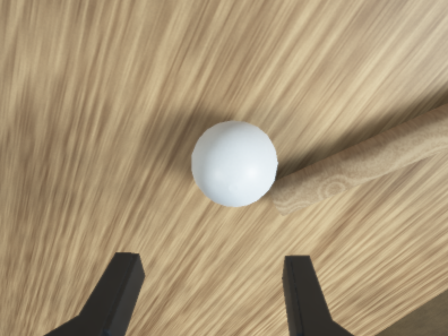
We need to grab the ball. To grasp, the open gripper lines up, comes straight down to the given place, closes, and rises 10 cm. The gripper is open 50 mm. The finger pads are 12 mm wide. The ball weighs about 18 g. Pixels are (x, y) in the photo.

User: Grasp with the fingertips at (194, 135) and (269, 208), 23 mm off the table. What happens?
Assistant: It's held firmly, and lifts cleanly.
